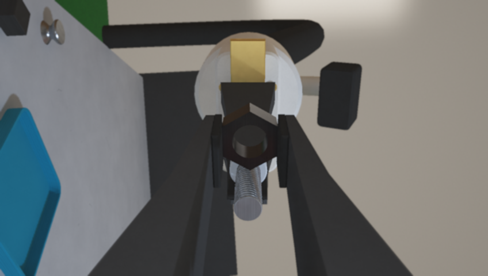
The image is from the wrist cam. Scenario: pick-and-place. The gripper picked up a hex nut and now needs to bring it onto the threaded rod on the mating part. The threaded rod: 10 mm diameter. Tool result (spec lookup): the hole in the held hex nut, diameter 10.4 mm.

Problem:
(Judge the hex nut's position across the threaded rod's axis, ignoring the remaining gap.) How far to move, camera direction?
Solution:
28.7 mm away from the camera.
